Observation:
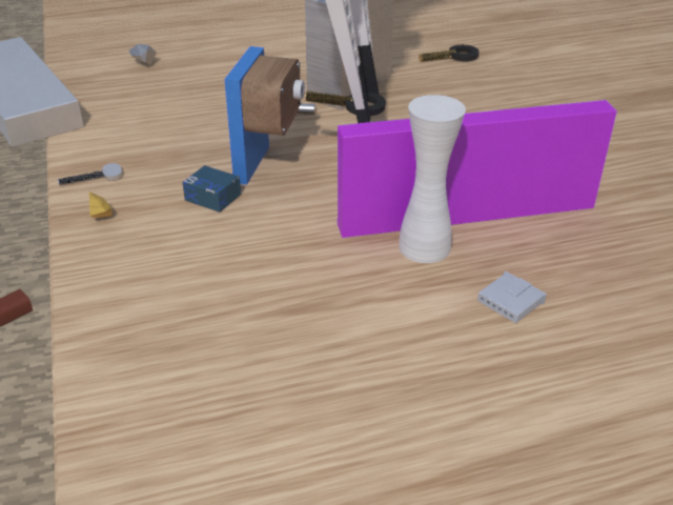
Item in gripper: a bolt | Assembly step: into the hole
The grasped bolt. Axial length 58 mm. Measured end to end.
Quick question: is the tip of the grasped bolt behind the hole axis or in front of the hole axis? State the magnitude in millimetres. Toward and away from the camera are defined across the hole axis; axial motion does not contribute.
Unclear from this view: somewhere between 2.0 mm in front and 11.0 mm behind. A closer look or another angle would help.
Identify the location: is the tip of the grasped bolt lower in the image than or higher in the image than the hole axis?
lower
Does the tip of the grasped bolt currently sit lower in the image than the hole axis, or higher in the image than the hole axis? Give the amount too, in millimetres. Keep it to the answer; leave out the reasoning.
lower, 3.9 mm
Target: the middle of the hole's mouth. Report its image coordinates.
(302, 90)
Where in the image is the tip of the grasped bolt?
(306, 96)
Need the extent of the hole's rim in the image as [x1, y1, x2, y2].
[301, 84, 304, 96]
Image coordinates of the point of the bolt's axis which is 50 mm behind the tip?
(374, 105)
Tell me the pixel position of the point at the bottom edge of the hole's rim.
(302, 96)
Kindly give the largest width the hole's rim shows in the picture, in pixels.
12 px
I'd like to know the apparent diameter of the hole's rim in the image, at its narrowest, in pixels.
3 px
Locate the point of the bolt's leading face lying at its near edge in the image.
(305, 96)
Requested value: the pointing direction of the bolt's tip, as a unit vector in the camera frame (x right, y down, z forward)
[-0.96, -0.17, 0.21]
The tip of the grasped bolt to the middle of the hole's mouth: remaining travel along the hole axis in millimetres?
1.7 mm
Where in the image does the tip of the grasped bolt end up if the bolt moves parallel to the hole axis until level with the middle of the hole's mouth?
(304, 95)
